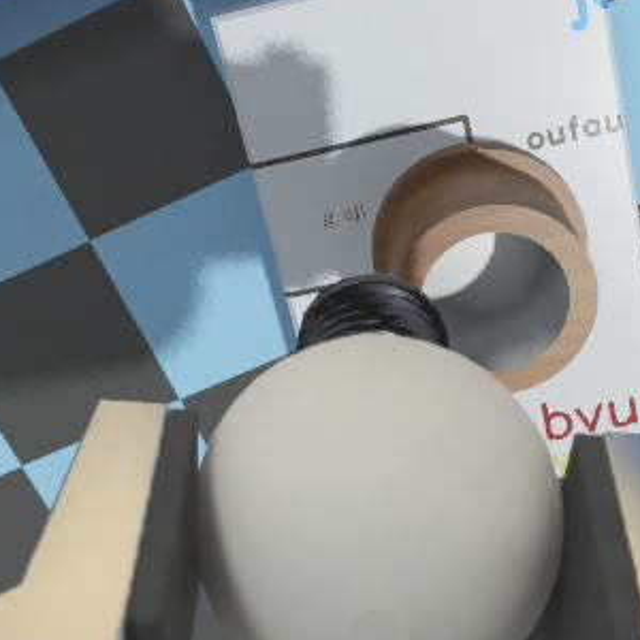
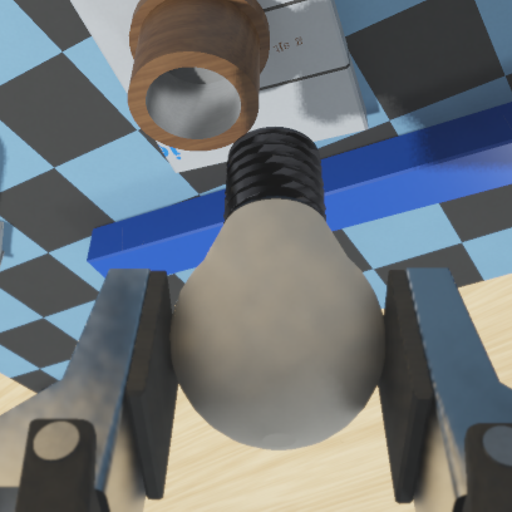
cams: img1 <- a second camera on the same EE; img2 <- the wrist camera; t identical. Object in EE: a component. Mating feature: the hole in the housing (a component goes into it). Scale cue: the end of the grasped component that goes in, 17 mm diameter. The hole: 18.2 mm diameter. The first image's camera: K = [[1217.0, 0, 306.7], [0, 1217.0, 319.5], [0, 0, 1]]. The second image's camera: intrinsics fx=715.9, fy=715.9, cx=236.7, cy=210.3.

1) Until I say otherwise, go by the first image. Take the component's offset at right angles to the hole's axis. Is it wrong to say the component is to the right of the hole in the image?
Yes
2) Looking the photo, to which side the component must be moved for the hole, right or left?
Right
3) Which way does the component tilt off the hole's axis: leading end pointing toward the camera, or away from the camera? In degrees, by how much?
0 degrees
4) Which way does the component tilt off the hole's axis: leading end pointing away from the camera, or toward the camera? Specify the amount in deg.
0 degrees
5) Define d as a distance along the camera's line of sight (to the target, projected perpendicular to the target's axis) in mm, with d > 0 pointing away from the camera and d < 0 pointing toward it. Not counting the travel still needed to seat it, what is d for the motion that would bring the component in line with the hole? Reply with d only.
4
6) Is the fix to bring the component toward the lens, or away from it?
Away from the lens, 4 mm.
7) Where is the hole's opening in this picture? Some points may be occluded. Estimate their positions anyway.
(494, 303)
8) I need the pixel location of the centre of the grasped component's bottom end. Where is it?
(372, 341)
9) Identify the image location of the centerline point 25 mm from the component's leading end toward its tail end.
(374, 452)
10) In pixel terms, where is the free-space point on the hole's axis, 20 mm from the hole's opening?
(516, 373)
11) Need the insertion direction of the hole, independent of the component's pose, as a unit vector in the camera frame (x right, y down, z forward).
[0.03, -0.39, 0.92]
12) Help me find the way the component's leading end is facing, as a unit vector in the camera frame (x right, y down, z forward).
[0.04, -0.39, 0.92]
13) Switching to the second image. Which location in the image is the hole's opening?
(193, 104)
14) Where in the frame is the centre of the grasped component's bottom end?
(273, 158)
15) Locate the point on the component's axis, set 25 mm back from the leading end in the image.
(275, 274)
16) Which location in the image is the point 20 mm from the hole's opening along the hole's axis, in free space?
(185, 182)
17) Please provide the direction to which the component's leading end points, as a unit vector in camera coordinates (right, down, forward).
[0.02, -0.76, 0.65]
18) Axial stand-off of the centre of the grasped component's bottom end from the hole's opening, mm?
14 mm
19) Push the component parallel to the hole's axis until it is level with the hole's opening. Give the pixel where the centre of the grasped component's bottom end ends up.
(273, 104)
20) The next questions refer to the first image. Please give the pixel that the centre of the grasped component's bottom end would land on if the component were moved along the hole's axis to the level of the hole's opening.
(370, 293)
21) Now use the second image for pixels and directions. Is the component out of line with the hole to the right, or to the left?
right
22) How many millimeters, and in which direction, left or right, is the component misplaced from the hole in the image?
15 mm, right
